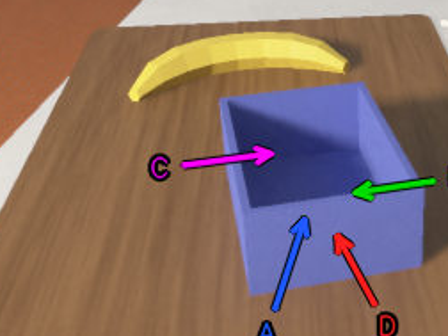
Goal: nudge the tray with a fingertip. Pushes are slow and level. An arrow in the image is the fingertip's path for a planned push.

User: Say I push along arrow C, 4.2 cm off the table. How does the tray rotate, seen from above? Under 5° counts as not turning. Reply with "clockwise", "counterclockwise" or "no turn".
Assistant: no turn
